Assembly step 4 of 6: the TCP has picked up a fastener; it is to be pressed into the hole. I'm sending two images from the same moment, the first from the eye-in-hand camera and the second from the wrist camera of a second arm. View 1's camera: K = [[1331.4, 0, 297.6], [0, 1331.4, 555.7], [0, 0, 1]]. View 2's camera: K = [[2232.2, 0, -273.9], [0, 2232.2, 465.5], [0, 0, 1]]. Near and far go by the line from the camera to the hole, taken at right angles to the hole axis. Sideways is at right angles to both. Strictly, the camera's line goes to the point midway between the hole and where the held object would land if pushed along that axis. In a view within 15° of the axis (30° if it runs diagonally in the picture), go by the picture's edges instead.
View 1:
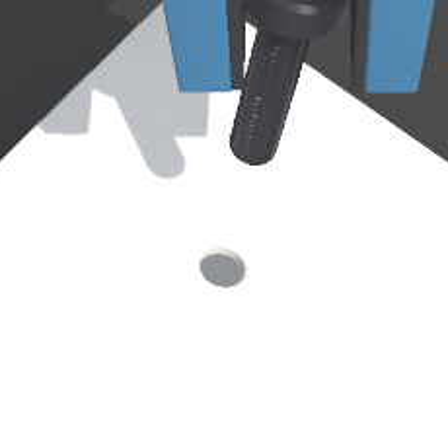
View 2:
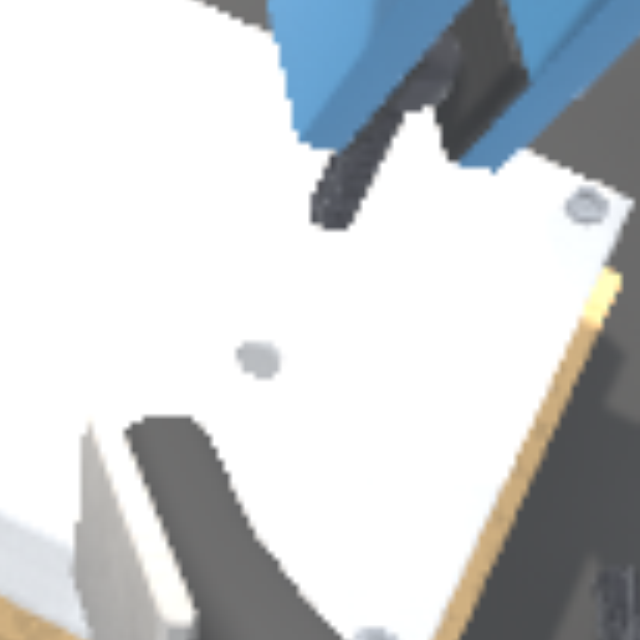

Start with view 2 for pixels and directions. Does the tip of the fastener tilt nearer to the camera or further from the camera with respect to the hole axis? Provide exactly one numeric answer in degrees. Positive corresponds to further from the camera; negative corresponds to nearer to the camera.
0

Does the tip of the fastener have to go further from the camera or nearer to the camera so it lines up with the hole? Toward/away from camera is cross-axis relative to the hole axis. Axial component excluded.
Nearer

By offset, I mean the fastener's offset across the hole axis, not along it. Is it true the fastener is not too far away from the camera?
No
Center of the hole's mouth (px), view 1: [222, 264]
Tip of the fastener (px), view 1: [252, 146]
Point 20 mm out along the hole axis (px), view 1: [246, 179]
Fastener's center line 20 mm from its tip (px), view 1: [284, 31]
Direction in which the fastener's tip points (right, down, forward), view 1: [-0.20, 0.34, 0.92]
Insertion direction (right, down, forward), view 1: [-0.20, 0.34, 0.92]
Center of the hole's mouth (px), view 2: [262, 356]
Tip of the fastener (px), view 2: [329, 214]
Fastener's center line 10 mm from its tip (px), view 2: [355, 160]
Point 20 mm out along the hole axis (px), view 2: [306, 263]
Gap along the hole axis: 28.2 mm
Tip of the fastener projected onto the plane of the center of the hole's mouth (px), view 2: [265, 348]
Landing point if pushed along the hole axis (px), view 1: [218, 271]
